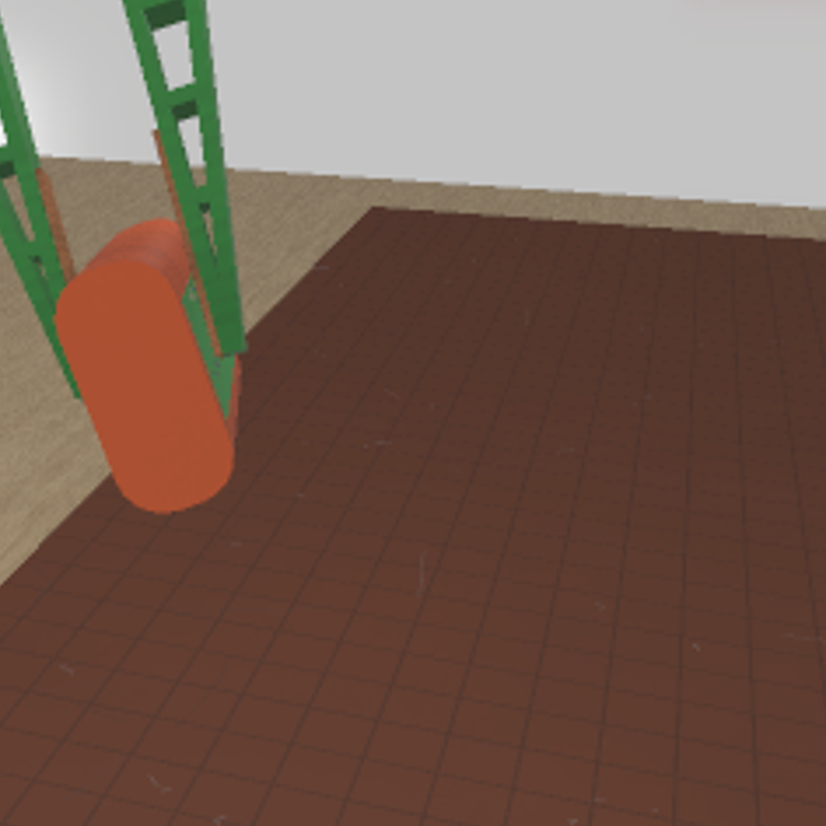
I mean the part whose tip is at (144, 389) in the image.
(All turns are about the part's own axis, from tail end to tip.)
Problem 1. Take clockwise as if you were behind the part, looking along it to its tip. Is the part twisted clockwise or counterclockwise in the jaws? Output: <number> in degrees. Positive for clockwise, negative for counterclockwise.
3

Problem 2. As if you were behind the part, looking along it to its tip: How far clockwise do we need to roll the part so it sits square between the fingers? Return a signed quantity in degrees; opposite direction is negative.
-3

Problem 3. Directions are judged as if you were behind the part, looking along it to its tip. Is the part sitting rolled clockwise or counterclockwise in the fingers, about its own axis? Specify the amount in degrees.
clockwise, 3°

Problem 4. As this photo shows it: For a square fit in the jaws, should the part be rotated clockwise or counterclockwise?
clockwise

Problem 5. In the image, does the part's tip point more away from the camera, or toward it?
toward
